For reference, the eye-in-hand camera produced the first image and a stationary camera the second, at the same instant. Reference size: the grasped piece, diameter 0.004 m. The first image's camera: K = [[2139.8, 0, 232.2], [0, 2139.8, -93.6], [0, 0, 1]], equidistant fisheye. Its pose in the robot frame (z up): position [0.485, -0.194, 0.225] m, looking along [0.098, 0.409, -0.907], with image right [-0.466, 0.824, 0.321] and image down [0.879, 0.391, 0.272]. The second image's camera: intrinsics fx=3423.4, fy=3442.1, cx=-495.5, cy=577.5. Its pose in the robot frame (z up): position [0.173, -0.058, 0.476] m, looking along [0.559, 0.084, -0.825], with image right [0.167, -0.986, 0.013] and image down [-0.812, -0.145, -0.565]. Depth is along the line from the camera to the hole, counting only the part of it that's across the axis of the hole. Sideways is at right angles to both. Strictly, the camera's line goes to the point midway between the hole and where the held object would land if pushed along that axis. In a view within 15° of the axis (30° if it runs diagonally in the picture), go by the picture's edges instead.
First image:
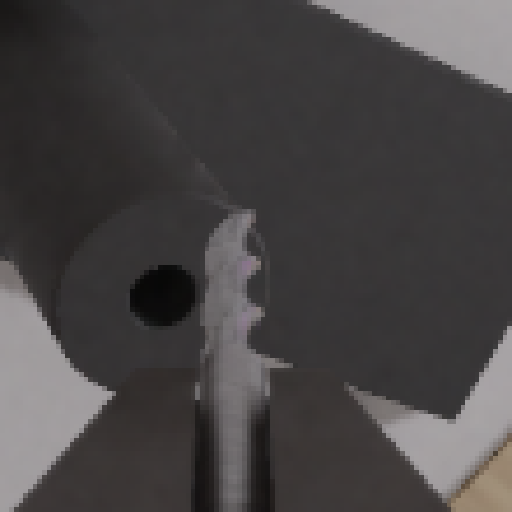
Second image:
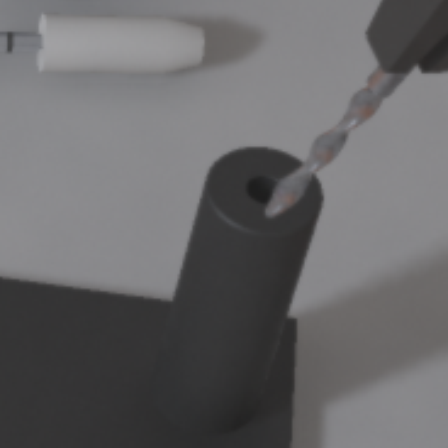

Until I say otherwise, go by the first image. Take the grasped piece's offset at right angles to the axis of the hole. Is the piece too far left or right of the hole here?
right

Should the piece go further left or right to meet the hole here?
left

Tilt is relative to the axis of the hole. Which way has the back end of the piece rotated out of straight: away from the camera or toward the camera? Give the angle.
Toward the camera, 16°

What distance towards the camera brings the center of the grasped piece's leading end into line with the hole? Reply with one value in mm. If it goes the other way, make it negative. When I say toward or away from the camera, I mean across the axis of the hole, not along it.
-4.5

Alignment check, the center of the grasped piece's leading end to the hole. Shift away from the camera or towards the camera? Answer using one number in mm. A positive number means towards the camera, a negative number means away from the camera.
-4.5

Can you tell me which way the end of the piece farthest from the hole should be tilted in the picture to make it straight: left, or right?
Right

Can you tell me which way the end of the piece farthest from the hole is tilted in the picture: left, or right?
Left

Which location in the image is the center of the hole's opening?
(163, 297)

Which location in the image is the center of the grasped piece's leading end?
(232, 230)

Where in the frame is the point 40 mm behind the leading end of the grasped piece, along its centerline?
(232, 447)

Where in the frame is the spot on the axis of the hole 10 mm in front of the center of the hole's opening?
(203, 356)

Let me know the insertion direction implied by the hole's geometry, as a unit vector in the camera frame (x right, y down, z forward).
[-0.32, -0.27, 0.91]

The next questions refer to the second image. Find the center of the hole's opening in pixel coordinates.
(264, 189)

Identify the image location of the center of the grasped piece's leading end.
(272, 209)

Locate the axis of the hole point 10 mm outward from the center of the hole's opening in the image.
(277, 145)

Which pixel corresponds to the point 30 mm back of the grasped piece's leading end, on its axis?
(383, 81)

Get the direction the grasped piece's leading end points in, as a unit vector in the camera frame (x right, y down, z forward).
[-0.35, 0.52, 0.78]

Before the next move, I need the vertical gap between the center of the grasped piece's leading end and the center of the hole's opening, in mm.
5.4 mm

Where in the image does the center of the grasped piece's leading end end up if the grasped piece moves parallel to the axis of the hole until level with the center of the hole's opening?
(264, 232)

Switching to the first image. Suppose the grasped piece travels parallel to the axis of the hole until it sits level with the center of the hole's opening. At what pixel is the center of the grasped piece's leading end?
(210, 202)

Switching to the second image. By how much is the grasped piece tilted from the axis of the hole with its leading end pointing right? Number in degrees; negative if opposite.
-19

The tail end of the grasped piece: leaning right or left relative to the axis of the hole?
Right
